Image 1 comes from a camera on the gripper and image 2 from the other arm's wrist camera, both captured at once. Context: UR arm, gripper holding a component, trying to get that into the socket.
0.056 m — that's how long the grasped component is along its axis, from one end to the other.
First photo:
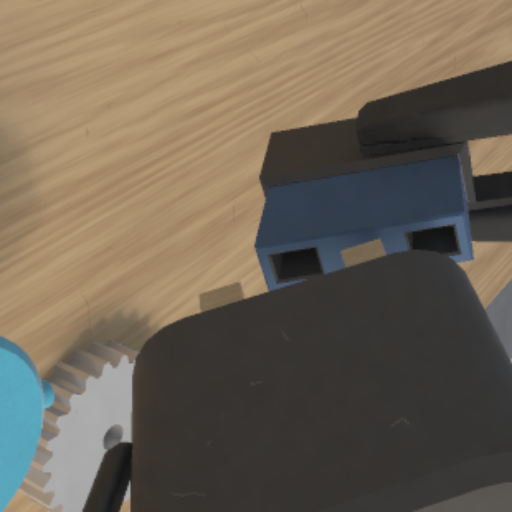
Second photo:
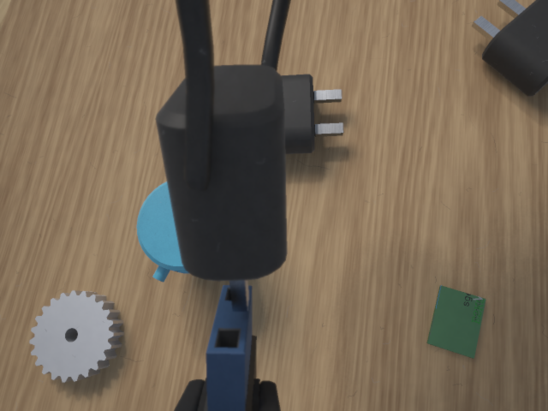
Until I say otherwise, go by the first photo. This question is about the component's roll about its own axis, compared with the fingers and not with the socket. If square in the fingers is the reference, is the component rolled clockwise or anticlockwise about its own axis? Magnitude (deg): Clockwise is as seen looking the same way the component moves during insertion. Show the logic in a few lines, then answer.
Across its tip, its midline runs from (202, 302) to (382, 247)
Square in the fingers, that would run from (199, 287) to (383, 261)
So it's rolled about 12° anticlockwise
Answer: Anticlockwise, 12 degrees

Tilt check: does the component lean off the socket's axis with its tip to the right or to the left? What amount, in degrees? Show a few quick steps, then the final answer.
Tip at (293, 274)
30 mm back along its center line: (326, 415)
If it were straight, that would be at (268, 419)
The difference has a component of 57.9 px to the right
At about 8.06 px/mm, that's 57.9 / 8.06 = 7.2 mm
Its rear end leans asin(7.2 / 30) = 14° that way, so its tip points to the left
Answer: Left, 14 degrees
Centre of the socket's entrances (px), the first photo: (364, 254)
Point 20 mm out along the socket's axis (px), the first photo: (358, 337)
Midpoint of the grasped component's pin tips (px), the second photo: (243, 277)
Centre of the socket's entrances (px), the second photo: (232, 313)
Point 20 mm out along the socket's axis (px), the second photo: (231, 246)
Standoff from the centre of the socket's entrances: 5.7 mm
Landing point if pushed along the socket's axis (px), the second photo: (243, 295)
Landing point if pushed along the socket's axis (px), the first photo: (297, 252)
